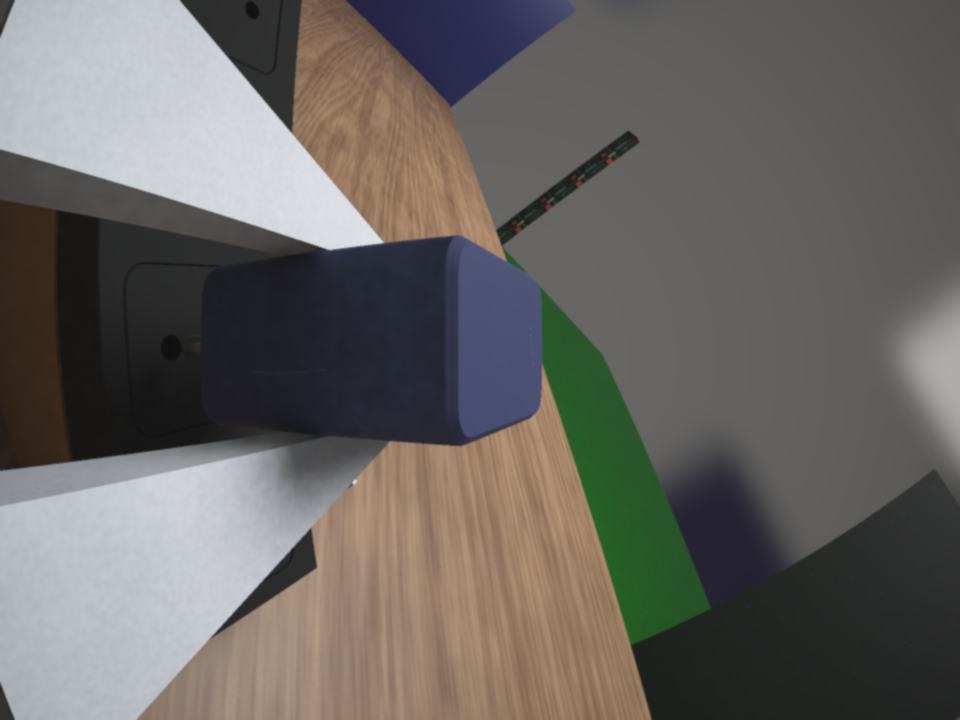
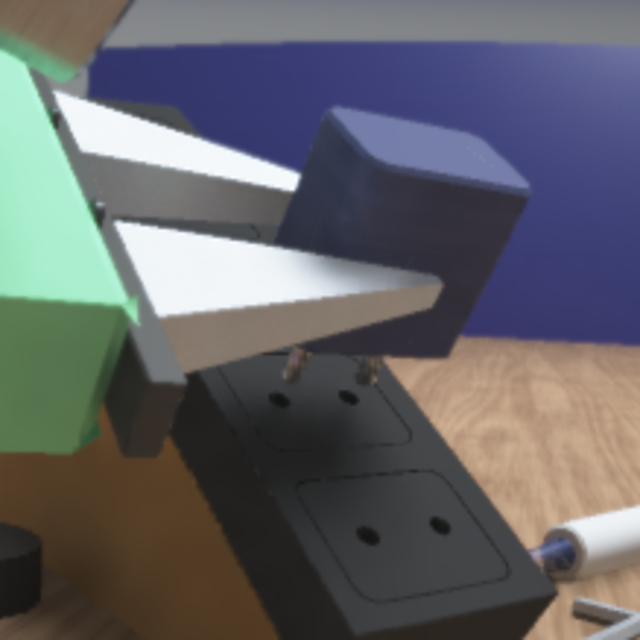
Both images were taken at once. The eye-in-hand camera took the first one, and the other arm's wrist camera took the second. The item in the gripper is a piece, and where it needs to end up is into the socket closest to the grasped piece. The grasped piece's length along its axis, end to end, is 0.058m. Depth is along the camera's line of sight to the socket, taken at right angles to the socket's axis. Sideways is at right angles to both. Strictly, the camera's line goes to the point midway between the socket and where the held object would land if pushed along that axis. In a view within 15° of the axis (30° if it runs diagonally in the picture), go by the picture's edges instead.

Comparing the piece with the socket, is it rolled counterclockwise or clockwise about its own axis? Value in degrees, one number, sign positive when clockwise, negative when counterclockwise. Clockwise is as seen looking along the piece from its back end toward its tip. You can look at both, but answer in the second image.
5.5

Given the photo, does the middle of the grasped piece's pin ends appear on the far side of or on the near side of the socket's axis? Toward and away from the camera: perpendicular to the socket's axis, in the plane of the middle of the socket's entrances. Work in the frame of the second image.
near side

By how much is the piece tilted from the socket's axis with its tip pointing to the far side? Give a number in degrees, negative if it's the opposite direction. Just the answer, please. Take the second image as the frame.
0.0

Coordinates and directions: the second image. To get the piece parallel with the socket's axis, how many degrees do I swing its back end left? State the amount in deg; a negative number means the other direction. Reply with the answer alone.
0.0
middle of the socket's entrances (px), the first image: [207, 344]
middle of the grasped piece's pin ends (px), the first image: [226, 348]
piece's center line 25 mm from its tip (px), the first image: [324, 346]
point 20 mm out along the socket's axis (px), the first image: [277, 342]
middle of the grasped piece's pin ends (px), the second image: [326, 380]
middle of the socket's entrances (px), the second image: [314, 398]
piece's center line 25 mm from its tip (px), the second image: [370, 285]
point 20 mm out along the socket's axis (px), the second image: [349, 326]
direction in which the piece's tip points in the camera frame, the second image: [-0.25, 0.79, 0.56]
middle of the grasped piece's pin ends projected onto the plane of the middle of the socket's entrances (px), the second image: [316, 401]
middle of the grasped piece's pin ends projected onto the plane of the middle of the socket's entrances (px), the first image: [207, 348]
